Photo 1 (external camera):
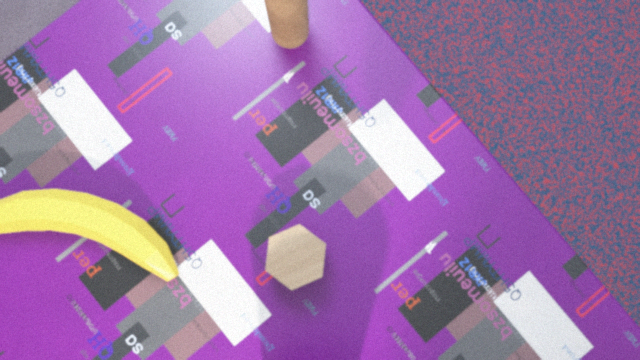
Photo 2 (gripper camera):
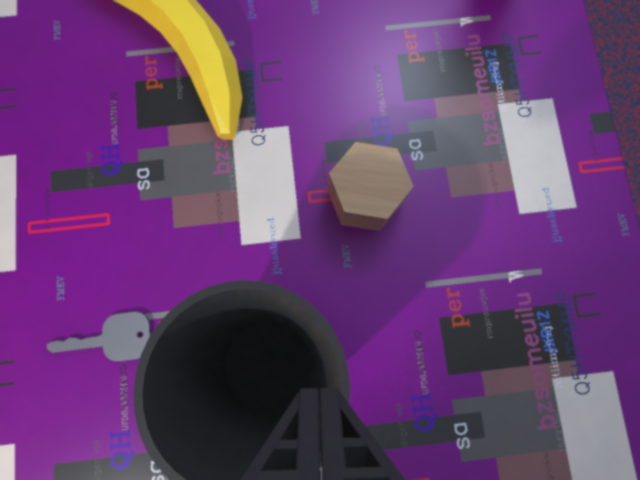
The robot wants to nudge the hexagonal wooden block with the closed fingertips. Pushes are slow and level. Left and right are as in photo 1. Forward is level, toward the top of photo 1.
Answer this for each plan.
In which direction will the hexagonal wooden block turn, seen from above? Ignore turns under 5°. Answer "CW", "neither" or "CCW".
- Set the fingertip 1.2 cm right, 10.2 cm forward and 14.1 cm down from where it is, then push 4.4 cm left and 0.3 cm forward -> neither
